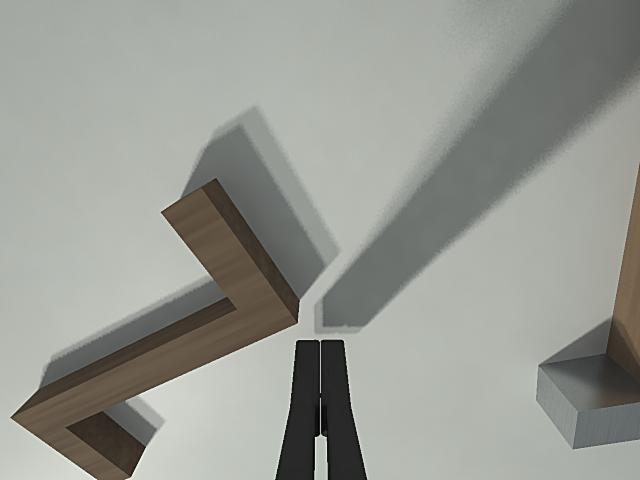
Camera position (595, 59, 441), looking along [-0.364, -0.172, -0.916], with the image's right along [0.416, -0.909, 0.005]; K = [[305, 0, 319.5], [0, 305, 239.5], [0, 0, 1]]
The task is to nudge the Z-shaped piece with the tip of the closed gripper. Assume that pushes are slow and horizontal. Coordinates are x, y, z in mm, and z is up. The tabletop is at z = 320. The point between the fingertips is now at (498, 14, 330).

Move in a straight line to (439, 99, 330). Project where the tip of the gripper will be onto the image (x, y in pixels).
(113, 382)

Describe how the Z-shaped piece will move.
It slides along with almost no turn.
